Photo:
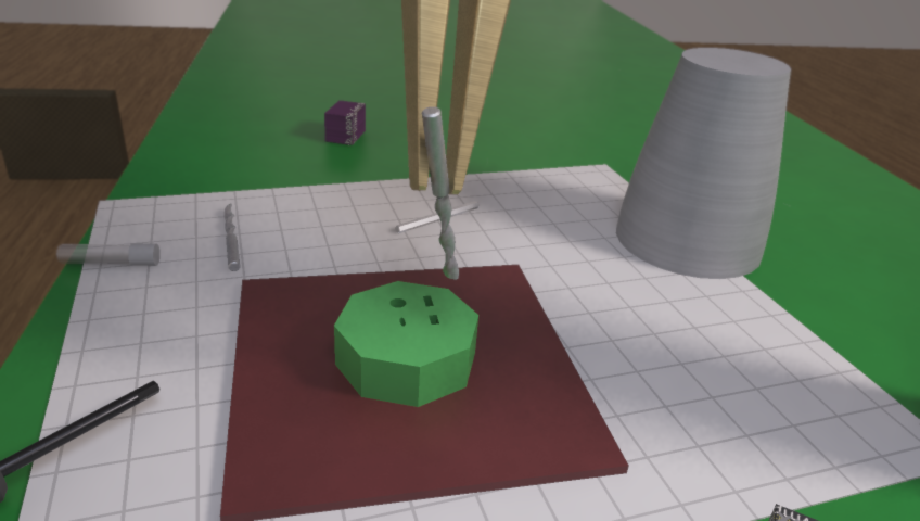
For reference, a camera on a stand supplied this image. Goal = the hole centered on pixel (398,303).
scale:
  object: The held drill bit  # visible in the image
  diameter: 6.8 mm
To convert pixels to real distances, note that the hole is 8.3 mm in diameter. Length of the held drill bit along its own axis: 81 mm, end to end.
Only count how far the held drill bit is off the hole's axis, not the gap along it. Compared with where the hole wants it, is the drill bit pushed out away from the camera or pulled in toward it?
Pulled in
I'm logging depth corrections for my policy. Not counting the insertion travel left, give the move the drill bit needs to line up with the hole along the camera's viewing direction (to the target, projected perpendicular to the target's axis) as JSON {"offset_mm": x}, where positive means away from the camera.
{"offset_mm": 34.1}
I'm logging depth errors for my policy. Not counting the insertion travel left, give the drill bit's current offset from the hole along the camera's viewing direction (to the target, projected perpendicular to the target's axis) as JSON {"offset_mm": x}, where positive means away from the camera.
{"offset_mm": -34.1}
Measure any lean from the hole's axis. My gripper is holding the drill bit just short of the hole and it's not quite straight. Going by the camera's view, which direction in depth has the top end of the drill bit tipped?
Toward the camera
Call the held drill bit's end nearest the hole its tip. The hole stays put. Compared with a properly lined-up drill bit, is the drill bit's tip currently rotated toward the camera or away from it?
The tip is rotated 11.5° away from the camera.
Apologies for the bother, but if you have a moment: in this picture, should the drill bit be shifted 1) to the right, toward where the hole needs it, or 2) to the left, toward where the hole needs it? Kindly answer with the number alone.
2
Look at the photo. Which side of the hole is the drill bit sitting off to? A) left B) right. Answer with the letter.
B
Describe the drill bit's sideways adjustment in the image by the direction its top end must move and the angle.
Right, 8.7°
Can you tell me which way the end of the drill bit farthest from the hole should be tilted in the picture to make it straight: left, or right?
Right
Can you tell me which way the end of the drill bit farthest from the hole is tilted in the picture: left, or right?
Left
